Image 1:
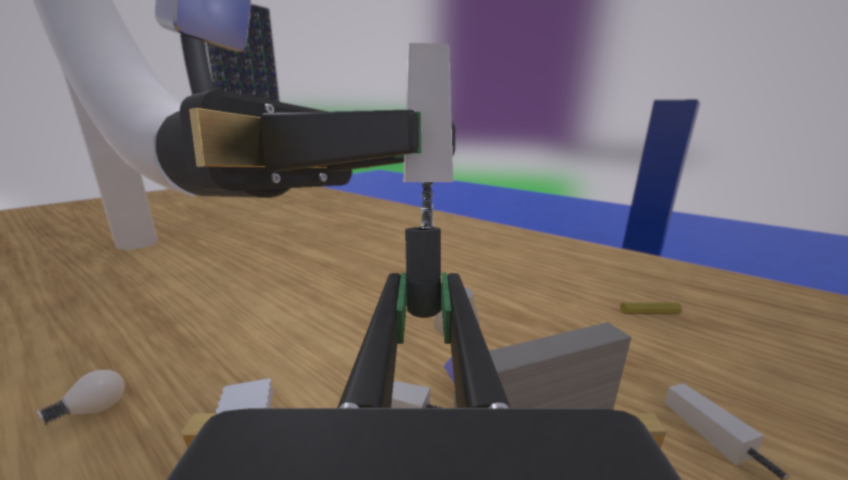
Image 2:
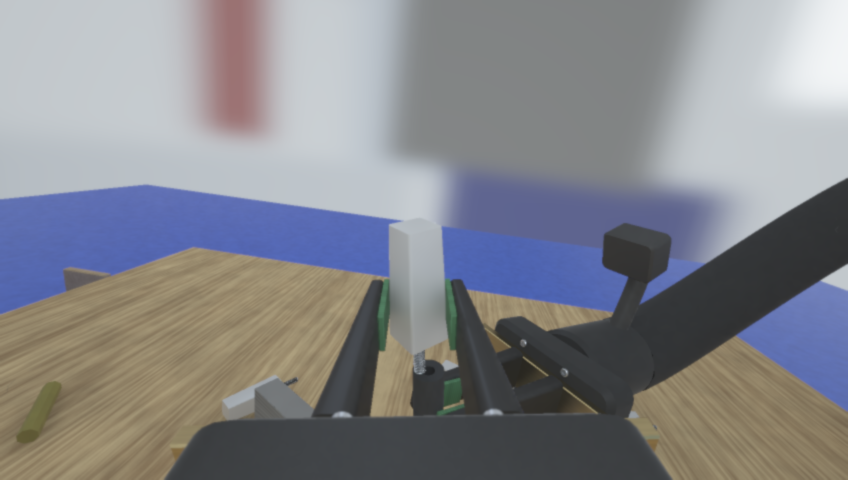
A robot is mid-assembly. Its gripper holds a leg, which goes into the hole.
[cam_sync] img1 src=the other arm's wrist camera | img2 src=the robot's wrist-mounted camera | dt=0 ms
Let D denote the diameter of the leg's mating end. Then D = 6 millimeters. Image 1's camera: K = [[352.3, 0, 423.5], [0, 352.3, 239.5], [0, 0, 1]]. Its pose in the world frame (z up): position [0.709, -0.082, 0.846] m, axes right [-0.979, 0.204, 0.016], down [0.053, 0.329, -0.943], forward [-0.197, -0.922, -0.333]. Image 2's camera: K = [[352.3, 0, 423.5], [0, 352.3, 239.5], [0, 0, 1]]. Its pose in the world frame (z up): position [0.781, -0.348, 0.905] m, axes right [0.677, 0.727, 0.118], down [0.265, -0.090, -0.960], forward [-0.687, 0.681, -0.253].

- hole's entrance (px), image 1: (422, 229)
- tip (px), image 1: (427, 227)
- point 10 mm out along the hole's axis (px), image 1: (422, 207)
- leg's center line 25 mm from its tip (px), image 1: (427, 172)
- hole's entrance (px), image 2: (428, 370)
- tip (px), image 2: (419, 370)
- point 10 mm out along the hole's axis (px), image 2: (428, 354)
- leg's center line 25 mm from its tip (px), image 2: (418, 328)
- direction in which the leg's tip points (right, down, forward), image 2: [0.02, 0.93, 0.35]
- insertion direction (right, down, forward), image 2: [0.00, 0.93, 0.36]
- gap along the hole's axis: 0.2 mm
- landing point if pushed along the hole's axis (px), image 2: (419, 370)
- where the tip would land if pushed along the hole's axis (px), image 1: (427, 227)

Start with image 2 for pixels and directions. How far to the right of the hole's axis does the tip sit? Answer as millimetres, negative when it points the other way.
-4.4

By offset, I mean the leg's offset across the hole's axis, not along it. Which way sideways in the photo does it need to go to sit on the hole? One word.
right

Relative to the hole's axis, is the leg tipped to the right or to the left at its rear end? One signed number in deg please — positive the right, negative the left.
-1

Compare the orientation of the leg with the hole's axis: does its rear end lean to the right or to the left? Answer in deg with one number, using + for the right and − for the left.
-1

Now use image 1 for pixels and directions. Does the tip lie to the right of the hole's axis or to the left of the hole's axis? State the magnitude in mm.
right, 2.0 mm

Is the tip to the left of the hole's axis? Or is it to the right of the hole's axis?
right
